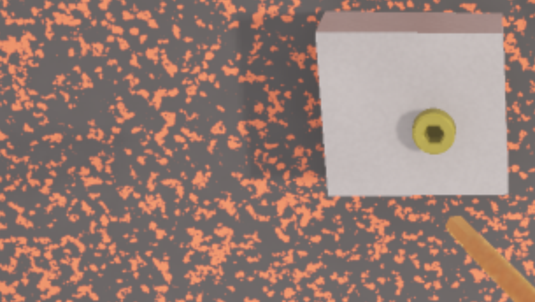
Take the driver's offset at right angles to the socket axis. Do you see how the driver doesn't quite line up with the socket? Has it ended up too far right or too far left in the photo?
It's ended up too far right.
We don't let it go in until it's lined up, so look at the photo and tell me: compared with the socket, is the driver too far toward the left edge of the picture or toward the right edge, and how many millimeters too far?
Toward the right edge, 4.6 mm
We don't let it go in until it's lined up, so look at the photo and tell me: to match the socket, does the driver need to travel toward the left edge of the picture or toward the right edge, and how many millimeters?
Toward the left edge, 4.6 mm
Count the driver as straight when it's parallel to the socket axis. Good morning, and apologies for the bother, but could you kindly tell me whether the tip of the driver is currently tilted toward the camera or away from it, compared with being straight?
Away
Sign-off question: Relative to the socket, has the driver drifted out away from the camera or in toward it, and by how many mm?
Out away from the camera, 0.9 mm
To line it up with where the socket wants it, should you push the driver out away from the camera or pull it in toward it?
Pull in
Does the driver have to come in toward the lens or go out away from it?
in
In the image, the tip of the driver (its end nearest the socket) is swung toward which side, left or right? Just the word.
left
